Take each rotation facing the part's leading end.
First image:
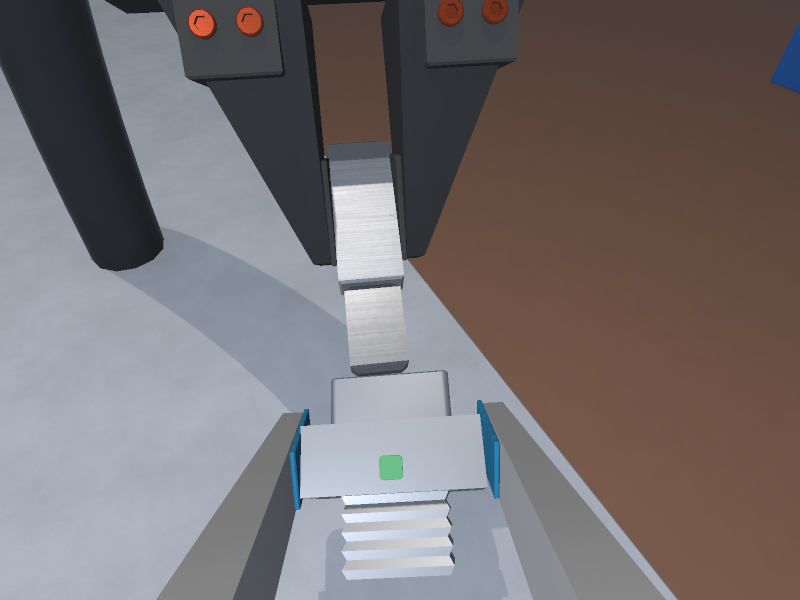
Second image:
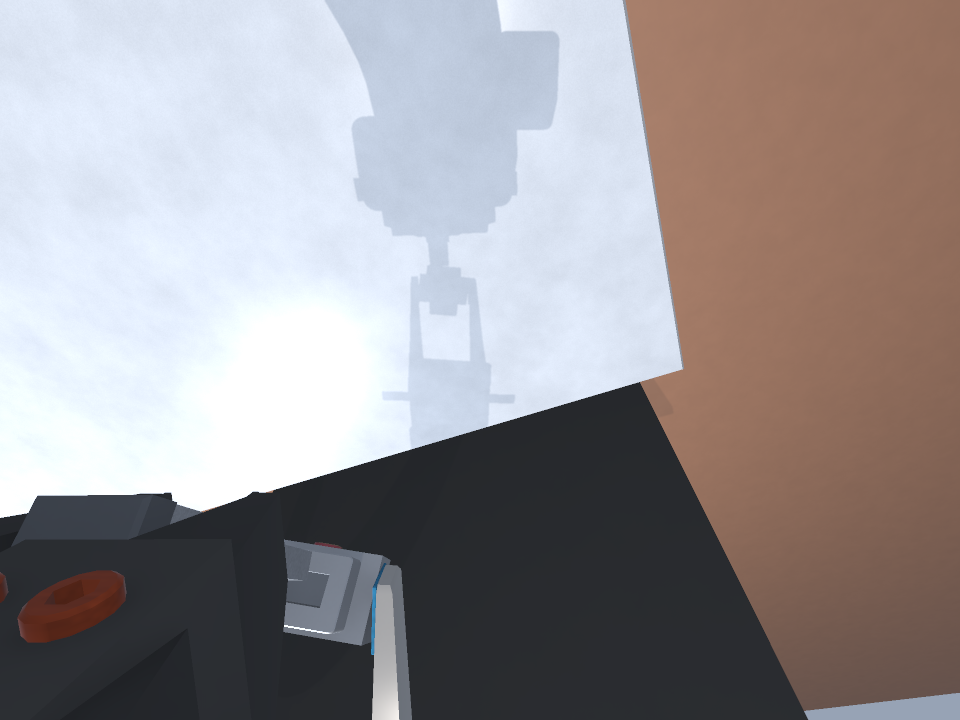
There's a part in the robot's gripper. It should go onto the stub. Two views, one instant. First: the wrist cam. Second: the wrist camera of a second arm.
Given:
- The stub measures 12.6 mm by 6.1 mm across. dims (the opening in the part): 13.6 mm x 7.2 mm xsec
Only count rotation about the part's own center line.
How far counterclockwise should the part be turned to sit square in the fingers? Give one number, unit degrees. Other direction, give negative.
6

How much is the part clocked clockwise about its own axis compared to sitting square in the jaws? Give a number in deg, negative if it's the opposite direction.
6

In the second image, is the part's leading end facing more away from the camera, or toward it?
Toward
